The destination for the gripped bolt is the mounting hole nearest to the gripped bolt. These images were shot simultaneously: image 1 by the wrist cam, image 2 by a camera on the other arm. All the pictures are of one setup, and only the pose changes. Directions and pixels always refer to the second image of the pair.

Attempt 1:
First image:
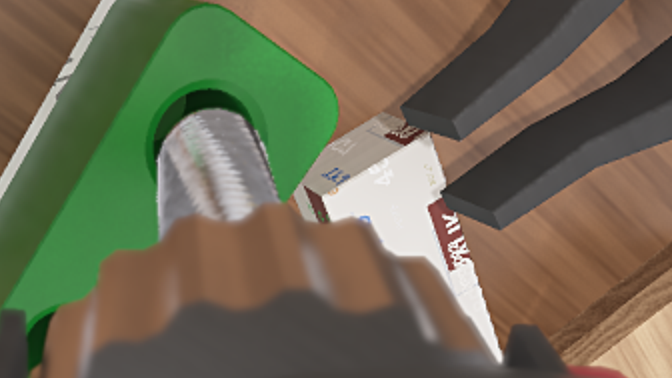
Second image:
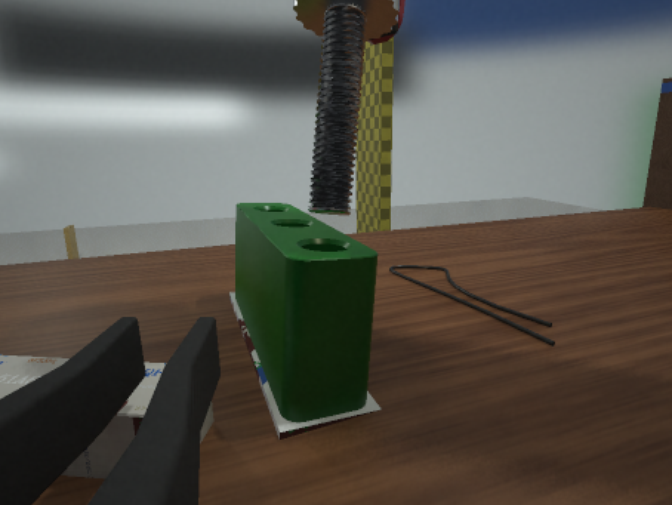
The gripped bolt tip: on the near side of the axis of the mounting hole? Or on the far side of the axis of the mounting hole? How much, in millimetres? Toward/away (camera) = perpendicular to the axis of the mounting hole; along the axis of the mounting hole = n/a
Far side, 2.2 mm

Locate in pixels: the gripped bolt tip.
[329, 213]

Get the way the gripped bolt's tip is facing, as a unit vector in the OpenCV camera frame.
[-0.08, 1.00, -0.04]

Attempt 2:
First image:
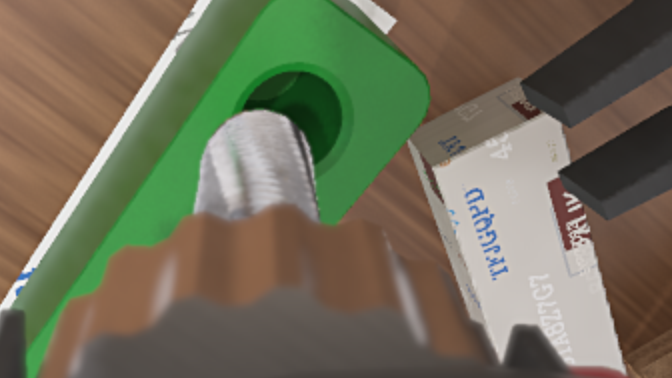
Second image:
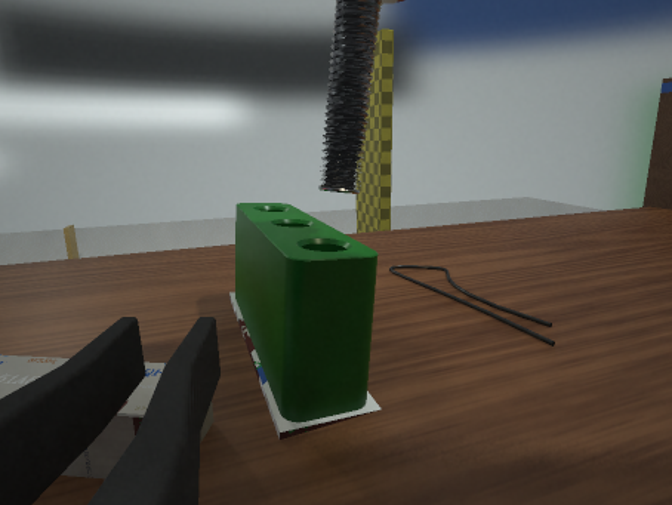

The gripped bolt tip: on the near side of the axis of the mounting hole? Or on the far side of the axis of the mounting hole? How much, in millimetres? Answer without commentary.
Far side, 7.5 mm

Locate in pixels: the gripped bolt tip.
[338, 191]

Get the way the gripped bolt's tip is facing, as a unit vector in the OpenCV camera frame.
[-0.10, 0.99, 0.12]

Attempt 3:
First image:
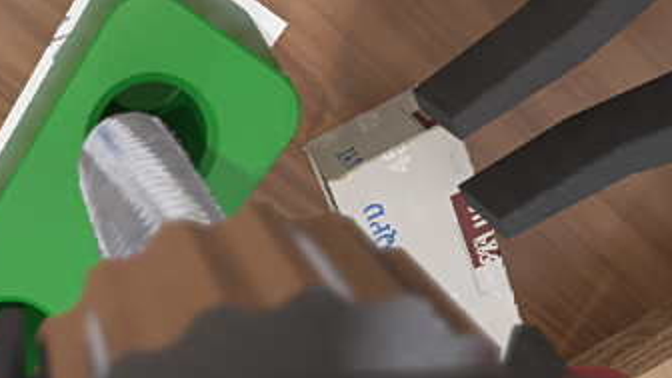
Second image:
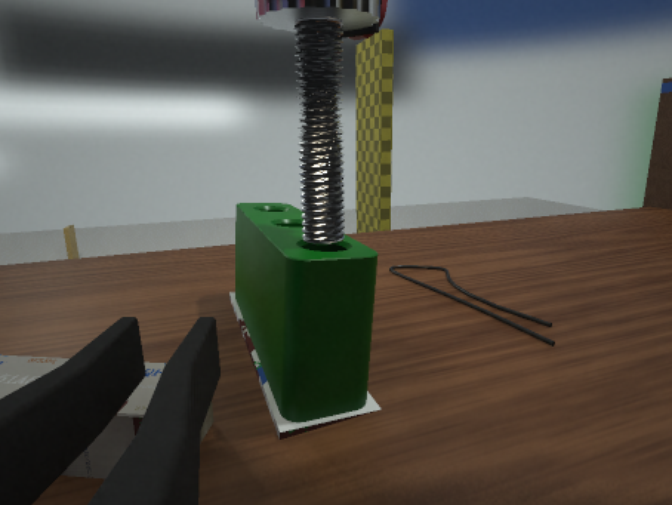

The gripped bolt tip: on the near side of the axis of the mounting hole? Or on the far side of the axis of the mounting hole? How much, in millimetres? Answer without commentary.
Far side, 5.2 mm

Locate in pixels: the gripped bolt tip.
[323, 239]

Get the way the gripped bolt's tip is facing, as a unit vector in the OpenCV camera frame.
[0.01, 0.96, 0.29]

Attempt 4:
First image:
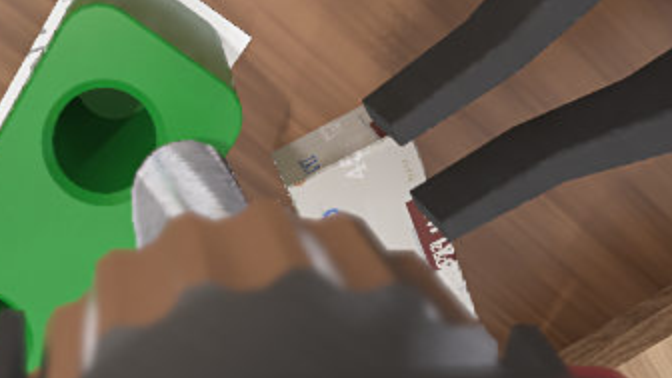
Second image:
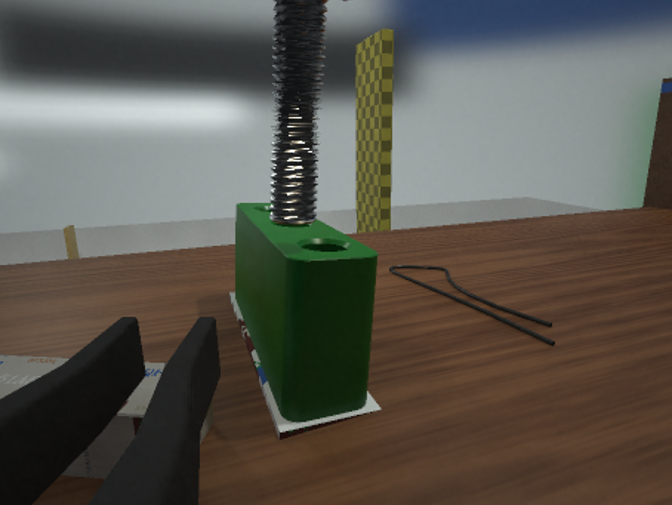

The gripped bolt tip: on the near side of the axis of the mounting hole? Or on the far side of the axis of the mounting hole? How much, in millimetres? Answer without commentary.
Near side, 9.0 mm

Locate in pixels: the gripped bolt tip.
[293, 219]

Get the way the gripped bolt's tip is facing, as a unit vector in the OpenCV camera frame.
[-0.07, 0.97, 0.25]

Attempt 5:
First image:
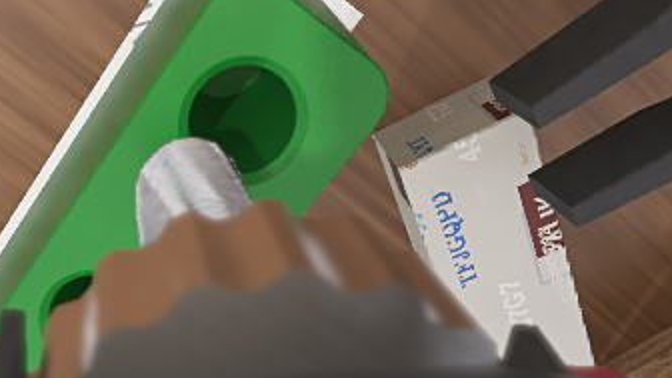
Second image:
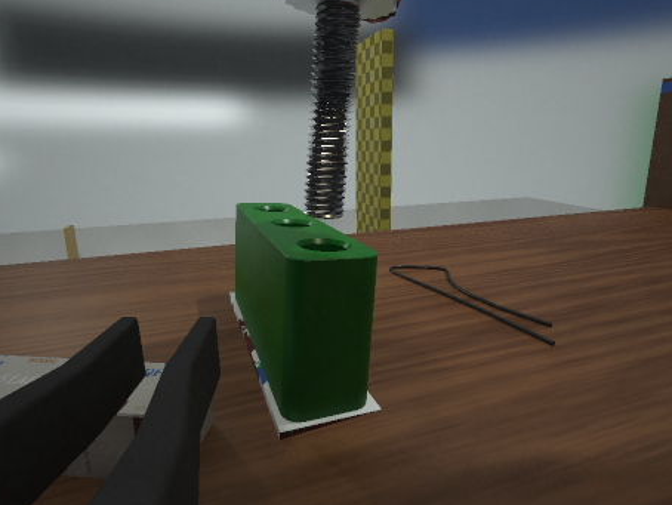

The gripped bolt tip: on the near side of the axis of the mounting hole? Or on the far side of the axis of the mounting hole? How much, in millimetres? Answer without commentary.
Far side, 13.7 mm

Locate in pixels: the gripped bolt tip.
[323, 214]

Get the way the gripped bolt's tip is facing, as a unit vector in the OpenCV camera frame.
[-0.09, 0.96, 0.25]

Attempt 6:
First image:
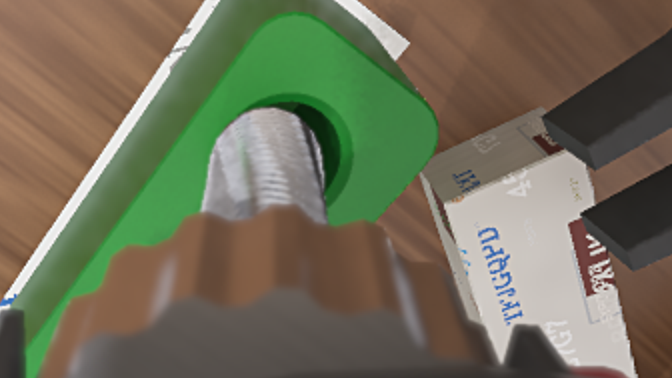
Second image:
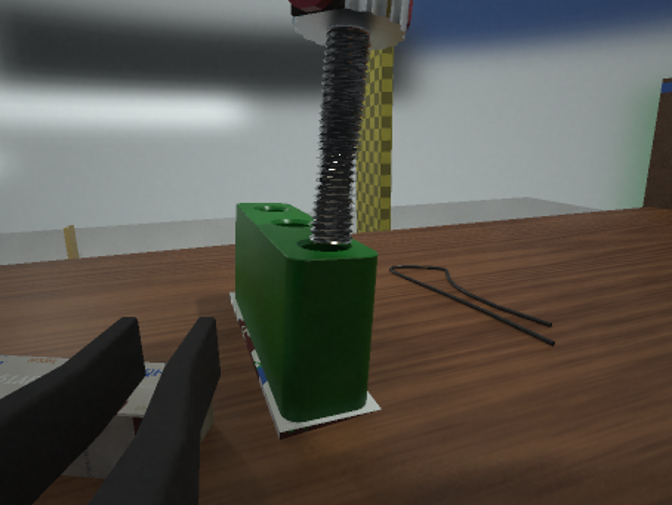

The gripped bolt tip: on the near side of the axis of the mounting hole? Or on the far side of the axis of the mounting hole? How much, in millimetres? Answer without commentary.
Far side, 2.5 mm

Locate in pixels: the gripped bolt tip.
[330, 241]

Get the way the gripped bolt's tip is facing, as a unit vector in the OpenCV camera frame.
[-0.09, 0.99, 0.13]
